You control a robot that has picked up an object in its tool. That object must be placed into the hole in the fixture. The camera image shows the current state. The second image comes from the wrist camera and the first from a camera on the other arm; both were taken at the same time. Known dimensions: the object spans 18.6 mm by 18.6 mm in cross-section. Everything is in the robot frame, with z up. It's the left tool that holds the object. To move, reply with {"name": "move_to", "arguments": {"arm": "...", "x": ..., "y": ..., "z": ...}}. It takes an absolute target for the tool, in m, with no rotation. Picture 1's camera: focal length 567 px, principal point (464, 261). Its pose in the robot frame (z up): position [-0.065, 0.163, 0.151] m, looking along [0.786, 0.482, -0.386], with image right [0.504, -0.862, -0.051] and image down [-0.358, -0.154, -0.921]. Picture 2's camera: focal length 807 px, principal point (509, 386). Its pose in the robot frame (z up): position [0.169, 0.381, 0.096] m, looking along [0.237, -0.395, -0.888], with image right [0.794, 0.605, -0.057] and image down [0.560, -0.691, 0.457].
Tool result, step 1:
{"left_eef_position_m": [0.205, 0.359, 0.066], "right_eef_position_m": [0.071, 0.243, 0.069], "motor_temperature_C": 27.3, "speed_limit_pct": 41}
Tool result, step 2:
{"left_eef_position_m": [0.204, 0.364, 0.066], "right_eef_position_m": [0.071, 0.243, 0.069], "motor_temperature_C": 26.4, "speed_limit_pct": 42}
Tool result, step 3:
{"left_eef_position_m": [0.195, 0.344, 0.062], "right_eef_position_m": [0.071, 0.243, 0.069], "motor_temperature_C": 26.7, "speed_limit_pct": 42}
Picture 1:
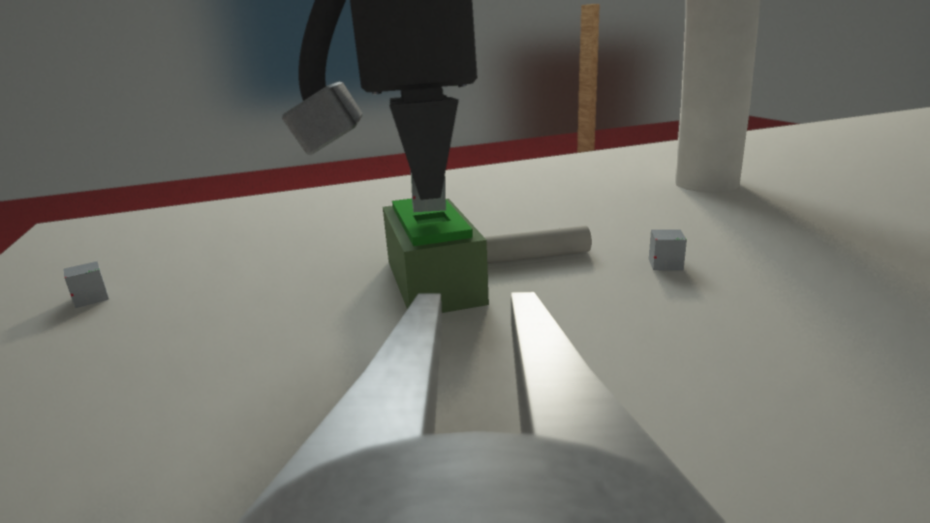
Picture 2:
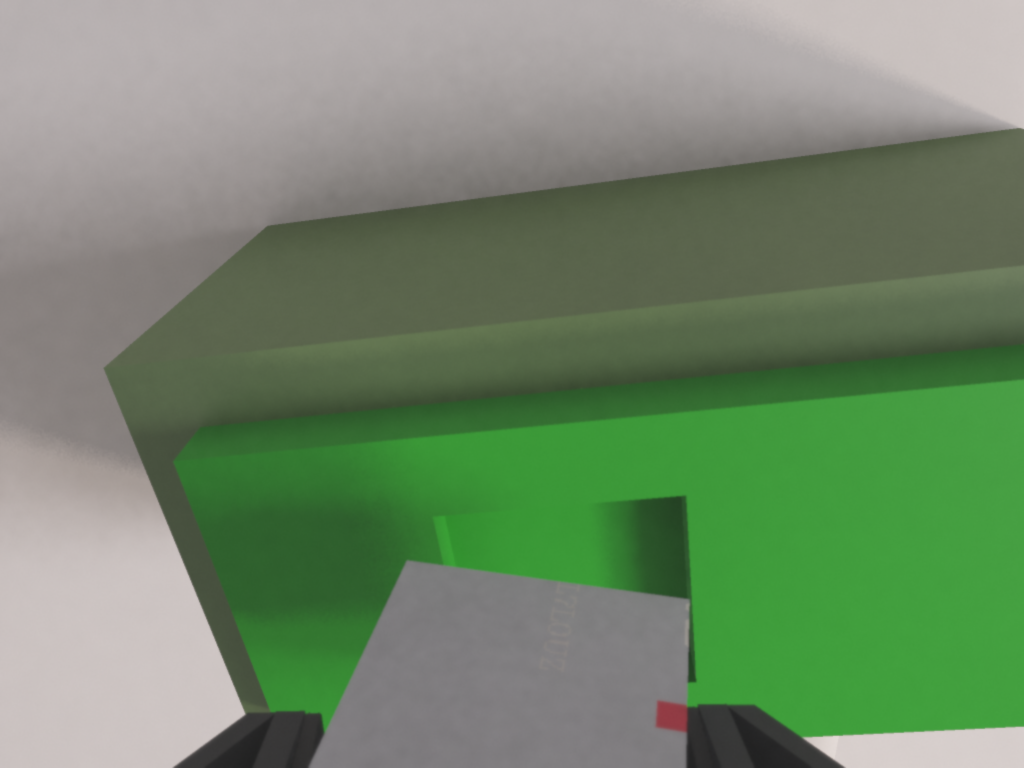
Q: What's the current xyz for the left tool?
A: [0.195, 0.344, 0.062]
